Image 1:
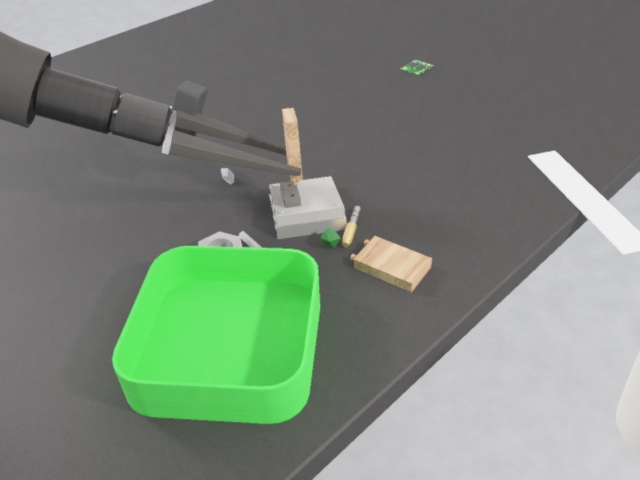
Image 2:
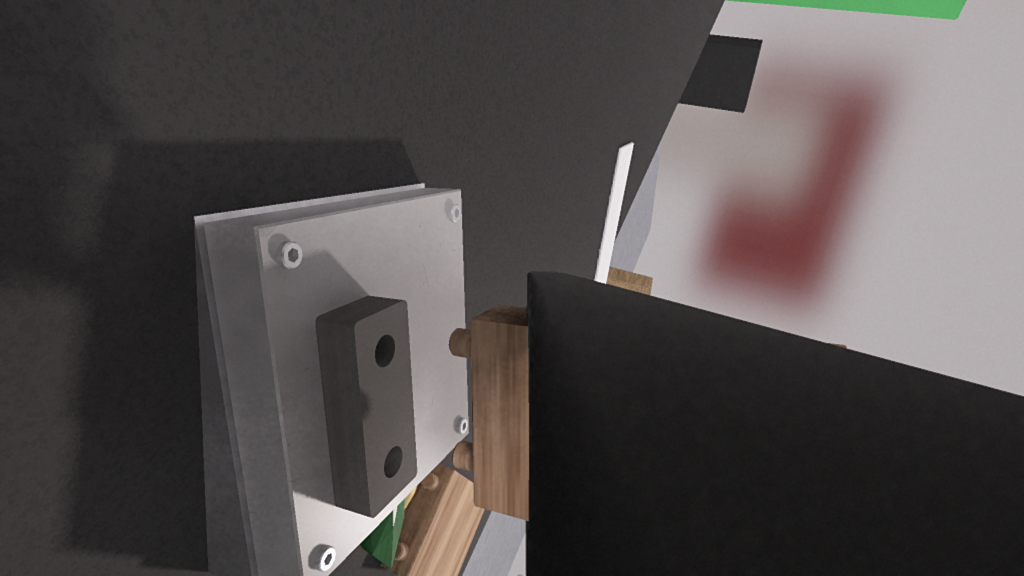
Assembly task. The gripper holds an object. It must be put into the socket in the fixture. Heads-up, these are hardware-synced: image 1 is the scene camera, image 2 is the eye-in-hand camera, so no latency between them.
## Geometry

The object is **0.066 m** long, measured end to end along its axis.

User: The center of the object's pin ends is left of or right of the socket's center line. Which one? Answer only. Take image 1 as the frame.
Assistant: right
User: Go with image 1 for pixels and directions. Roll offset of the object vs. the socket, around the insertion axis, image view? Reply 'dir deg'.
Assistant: cw 2
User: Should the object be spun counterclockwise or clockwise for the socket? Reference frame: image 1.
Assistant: Counterclockwise
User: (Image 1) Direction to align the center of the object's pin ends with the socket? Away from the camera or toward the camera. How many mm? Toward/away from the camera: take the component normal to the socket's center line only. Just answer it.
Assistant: toward, 1.6 mm
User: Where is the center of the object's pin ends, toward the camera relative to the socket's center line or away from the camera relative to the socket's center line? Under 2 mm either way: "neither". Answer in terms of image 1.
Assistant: neither
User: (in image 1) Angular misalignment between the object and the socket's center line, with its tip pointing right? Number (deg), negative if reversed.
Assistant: 0
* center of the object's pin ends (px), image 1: (295, 178)
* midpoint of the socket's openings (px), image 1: (290, 190)
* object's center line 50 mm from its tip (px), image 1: (291, 131)
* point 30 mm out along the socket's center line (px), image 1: (287, 162)
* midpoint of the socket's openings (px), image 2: (389, 408)
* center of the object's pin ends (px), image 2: (455, 398)
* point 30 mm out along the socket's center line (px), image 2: (531, 439)
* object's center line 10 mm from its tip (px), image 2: (501, 407)
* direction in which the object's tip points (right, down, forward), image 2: [-0.92, -0.09, 0.39]
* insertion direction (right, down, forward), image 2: [-0.92, -0.10, 0.39]
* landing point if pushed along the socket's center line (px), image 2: (408, 389)
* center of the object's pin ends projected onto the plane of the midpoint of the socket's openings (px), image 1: (296, 188)
